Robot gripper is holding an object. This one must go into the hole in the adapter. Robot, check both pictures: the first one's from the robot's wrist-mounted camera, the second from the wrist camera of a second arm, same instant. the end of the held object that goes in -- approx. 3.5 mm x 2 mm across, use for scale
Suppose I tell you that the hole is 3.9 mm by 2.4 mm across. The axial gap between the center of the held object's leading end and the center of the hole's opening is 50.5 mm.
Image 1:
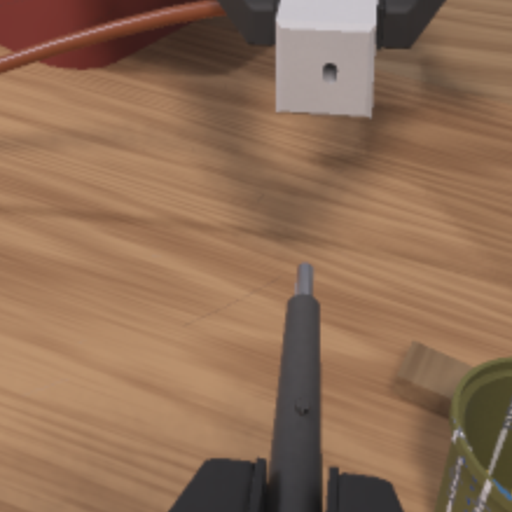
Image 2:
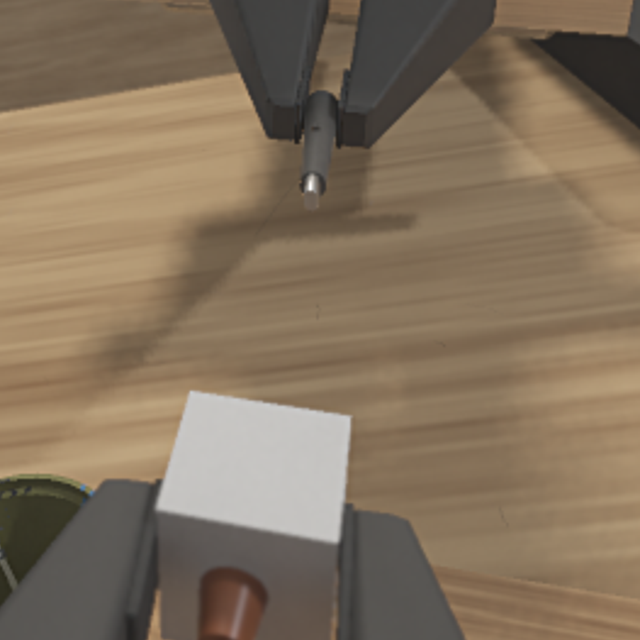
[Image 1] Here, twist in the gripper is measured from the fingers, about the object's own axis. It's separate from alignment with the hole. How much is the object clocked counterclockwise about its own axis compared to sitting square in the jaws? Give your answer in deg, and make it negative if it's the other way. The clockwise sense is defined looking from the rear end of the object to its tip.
-9

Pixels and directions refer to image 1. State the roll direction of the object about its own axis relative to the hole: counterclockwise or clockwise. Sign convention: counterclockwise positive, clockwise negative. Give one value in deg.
-9

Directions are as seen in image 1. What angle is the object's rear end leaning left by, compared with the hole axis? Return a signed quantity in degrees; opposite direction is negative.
-3

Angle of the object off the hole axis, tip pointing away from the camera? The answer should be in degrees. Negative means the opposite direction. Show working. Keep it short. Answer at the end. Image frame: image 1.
Tip at (304, 272)
30 mm back along its center line: (293, 503)
If it were straight, that would be at (279, 471)
The difference has a component of 31.2 px away from the camera
At about 7.34 px/mm, that's 31.2 / 7.34 = 4.3 mm
Its rear end leans asin(4.3 / 30) = 8° that way, so its tip points towards the camera
Answer: -8
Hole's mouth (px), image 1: (329, 73)
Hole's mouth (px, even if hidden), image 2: (259, 459)
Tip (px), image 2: (310, 200)
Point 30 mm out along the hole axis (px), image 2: (294, 281)
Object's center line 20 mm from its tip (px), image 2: (317, 148)
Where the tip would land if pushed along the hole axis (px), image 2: (259, 465)
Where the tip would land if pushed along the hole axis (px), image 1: (329, 78)

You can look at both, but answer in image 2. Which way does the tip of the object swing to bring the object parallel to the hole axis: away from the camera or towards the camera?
Away
